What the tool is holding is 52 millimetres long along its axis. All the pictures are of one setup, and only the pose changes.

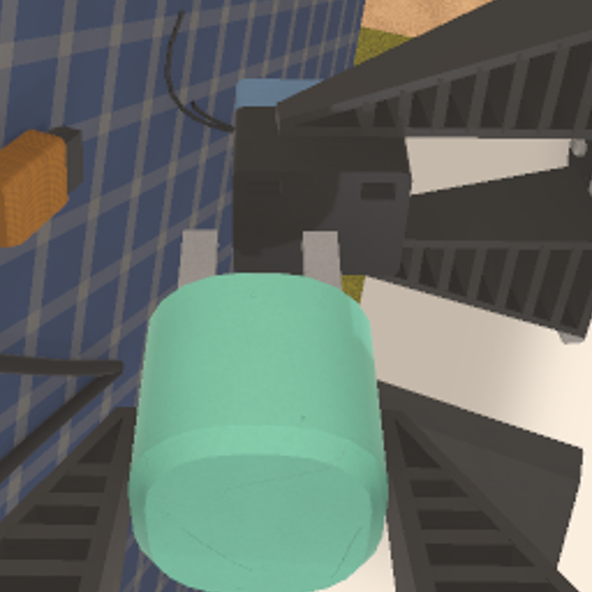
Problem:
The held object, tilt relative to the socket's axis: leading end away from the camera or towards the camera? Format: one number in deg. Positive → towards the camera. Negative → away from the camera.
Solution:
-1.7
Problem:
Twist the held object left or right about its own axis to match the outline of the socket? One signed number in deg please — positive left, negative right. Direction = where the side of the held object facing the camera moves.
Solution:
-0.1

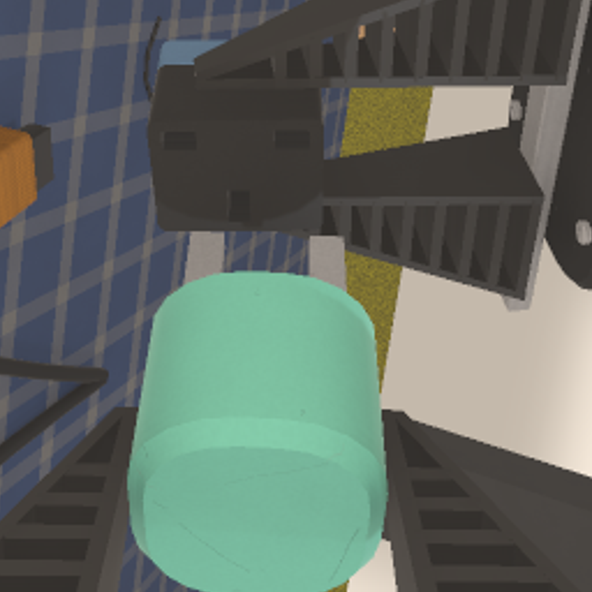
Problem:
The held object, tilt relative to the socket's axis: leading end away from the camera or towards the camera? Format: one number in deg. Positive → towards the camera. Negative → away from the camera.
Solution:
-1.2
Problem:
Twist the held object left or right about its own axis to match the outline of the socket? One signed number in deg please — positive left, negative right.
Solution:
+2.4
